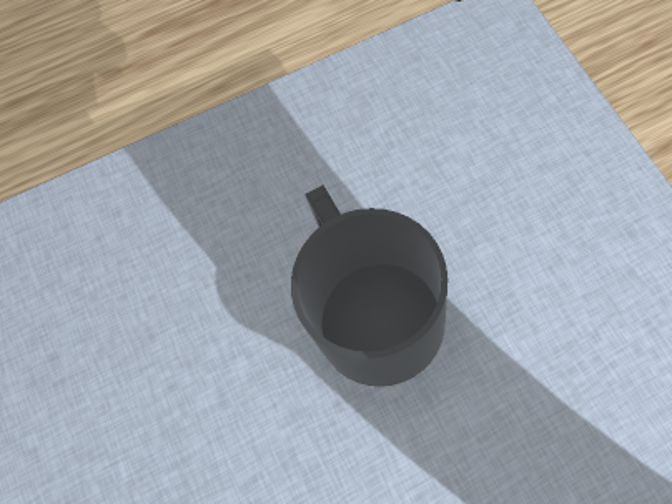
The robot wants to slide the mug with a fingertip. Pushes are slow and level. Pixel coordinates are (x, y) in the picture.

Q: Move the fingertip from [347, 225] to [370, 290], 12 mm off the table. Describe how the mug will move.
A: It slides along with almost no turn.
